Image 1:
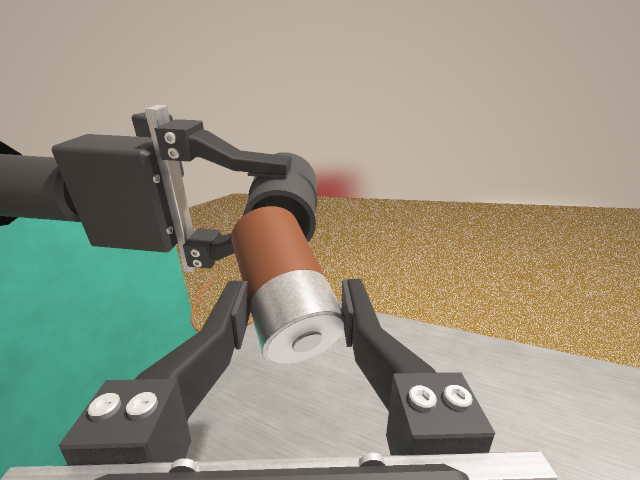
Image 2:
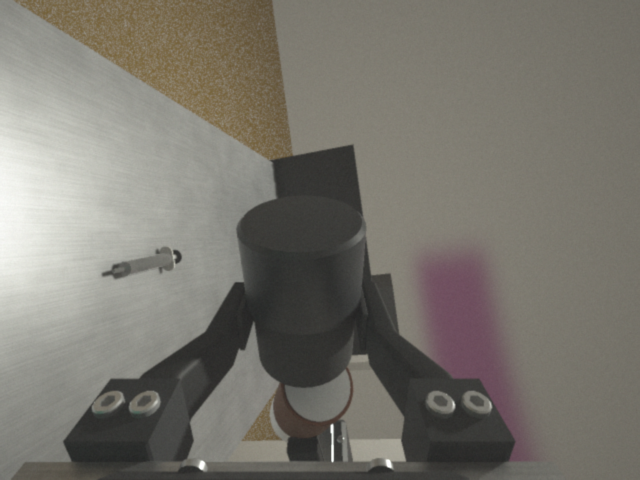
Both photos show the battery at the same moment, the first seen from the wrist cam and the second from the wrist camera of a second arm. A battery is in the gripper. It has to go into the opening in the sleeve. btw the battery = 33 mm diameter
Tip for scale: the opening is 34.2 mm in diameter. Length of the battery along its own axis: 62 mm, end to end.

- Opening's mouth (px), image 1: (279, 223)
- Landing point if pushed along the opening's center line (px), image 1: (269, 215)
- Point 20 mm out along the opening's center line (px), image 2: (306, 375)
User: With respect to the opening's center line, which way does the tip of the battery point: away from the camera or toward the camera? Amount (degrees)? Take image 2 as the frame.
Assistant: Toward, 21°
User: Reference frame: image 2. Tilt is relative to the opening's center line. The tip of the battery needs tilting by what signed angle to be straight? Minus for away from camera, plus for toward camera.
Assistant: -21°
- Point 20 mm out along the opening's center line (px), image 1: (276, 243)
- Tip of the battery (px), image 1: (265, 233)
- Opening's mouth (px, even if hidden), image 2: (305, 345)
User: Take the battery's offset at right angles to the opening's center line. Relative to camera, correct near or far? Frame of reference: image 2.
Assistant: Far
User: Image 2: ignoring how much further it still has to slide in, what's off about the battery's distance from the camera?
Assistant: it's too close
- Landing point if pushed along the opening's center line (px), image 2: (318, 355)
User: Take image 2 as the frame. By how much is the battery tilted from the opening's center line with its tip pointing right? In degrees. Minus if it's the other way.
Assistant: 11
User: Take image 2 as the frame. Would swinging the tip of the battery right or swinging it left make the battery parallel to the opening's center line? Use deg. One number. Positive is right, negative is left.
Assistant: -11
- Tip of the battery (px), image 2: (318, 383)
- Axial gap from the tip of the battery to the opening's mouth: 0.019 m
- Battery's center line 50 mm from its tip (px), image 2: (300, 408)
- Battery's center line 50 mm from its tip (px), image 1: (297, 316)
